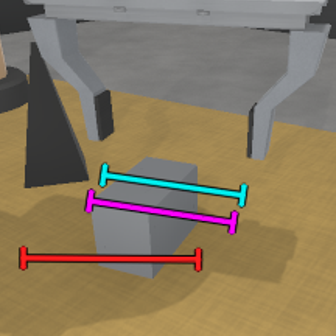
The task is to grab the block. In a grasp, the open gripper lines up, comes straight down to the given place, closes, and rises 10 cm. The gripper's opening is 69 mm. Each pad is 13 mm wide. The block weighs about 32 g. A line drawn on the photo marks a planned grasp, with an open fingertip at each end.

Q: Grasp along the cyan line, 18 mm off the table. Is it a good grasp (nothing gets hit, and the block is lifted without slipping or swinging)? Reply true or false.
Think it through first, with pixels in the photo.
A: Open fingertips: (103, 175) and (242, 195)
Way in: clear.
The fingers overlap it by 12 mm from their tips.
Width at the pads: 24 mm
Once gripped, the pads press on it head-on.
Weight: about 32 g
Center of mass: (149, 213), 22 mm horizontally from the middle of where it's gripped
The pads can hold that.
Answer: true
